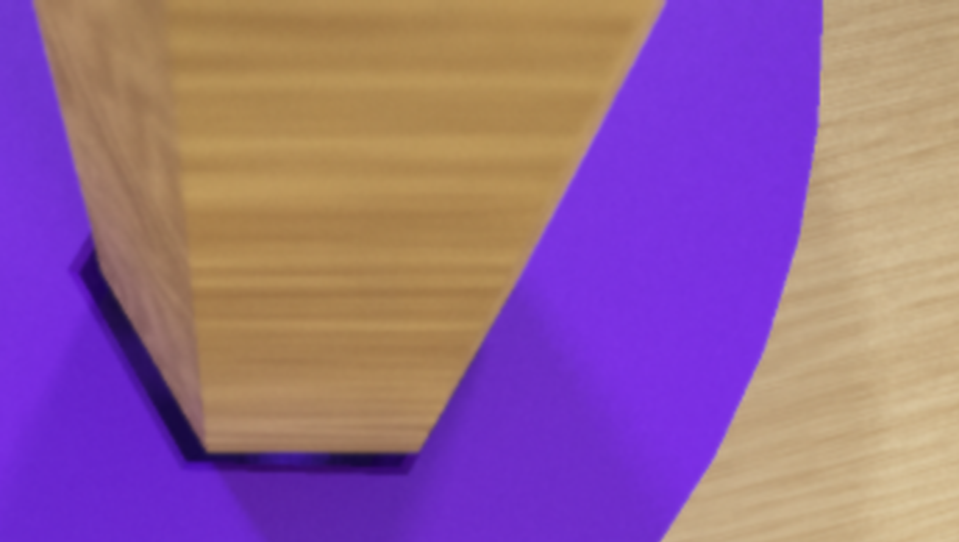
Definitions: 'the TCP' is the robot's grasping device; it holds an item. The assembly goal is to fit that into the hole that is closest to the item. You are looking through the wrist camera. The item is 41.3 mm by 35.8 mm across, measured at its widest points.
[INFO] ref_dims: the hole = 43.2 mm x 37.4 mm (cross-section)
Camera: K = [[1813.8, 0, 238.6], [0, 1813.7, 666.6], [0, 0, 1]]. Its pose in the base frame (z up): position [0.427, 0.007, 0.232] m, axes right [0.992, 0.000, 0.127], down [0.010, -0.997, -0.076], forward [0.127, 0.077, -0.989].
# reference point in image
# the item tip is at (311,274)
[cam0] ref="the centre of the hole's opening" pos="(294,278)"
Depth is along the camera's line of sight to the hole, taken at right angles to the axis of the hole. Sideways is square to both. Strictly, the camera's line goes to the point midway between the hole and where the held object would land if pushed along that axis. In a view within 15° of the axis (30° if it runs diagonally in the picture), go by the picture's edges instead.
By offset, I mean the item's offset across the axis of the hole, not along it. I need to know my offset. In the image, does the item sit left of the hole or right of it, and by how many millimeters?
Right of it, 1 mm
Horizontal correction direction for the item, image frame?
left
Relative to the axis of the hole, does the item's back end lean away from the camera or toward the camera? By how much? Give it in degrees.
Toward, 3.6°
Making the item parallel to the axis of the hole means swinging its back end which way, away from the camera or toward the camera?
Away
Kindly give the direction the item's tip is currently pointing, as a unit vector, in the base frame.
[0.13, 0.00, -0.99]
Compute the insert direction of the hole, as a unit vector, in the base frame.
[0.00, 0.00, -1.00]
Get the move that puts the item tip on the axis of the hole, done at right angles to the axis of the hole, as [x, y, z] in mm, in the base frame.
[-1.3, 0.4, 0.0]
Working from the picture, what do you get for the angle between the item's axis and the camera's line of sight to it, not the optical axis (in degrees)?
16.7°
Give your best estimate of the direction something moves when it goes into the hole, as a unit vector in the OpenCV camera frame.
[-0.13, 0.08, 0.99]
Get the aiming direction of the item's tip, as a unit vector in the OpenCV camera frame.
[0.00, 0.08, 1.00]
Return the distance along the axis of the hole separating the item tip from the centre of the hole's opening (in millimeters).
3 mm
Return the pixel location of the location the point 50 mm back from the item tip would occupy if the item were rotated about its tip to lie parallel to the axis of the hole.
(428,72)
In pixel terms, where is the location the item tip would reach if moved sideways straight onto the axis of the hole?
(299,270)
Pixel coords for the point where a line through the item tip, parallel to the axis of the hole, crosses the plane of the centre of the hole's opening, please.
(307,282)
